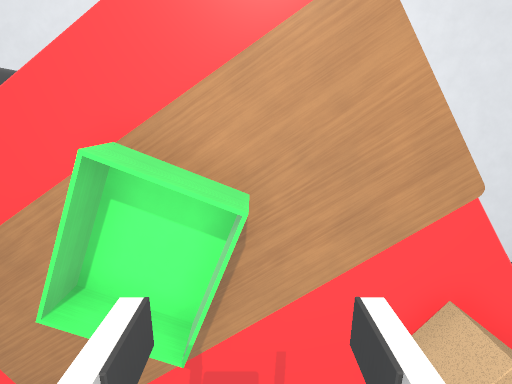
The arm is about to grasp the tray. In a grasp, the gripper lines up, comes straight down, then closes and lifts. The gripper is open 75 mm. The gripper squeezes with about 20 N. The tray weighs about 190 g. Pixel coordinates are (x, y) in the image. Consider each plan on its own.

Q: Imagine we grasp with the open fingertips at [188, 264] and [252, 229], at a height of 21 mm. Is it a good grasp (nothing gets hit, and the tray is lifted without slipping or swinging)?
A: Yes

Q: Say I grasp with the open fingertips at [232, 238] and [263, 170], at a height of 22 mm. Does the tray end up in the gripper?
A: No.

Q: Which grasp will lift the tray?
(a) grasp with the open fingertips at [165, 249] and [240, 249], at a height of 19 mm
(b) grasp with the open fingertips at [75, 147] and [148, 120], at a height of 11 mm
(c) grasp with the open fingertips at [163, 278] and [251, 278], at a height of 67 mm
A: (a)

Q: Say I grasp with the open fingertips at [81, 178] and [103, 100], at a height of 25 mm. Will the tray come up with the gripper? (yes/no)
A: no
